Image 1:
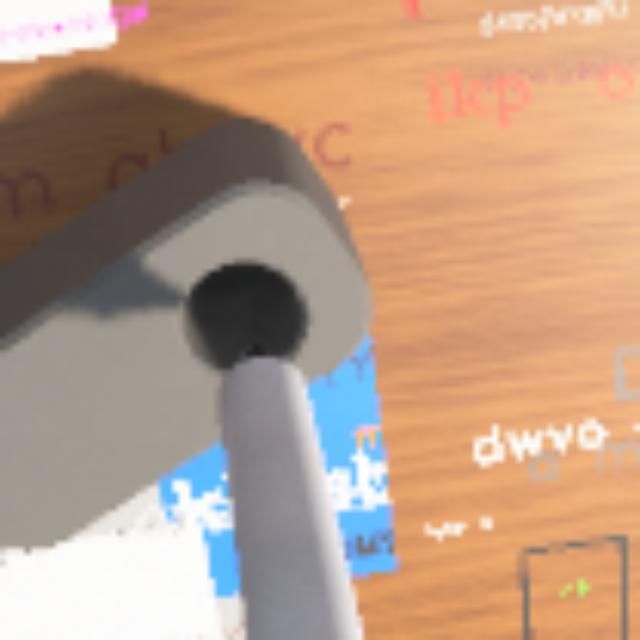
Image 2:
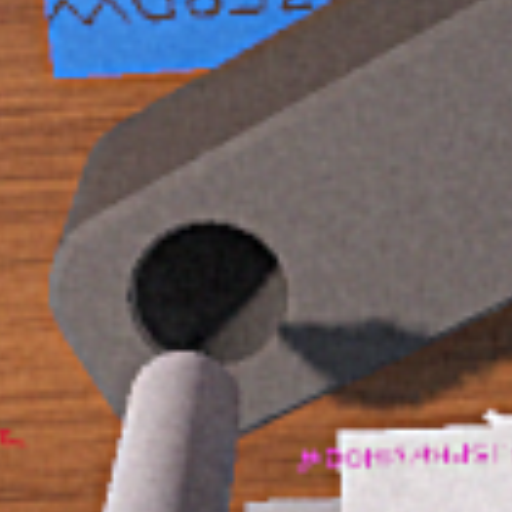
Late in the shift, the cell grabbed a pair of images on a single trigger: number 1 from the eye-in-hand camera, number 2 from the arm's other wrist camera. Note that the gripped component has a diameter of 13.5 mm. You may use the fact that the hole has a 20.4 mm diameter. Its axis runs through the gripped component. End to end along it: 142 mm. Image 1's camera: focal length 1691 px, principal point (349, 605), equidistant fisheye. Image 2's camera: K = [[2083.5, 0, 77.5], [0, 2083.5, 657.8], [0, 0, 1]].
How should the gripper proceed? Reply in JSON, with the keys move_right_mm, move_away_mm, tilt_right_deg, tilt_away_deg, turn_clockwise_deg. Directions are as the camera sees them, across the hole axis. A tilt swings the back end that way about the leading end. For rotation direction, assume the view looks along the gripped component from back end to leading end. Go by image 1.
{"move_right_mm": -1.1, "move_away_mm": 0.2, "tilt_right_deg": 0, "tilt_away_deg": 0, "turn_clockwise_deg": 0}
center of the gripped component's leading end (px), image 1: (253, 348)
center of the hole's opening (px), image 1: (242, 321)
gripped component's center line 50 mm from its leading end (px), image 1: (280, 501)
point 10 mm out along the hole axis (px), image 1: (246, 345)
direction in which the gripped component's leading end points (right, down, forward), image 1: [-0.12, -0.54, 0.83]
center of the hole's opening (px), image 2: (211, 298)
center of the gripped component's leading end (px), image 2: (197, 339)
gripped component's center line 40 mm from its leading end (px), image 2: (171, 490)
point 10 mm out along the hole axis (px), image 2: (206, 330)
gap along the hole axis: 12.1 mm
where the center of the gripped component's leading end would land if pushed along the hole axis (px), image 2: (203, 300)
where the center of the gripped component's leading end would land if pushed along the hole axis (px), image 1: (248, 319)
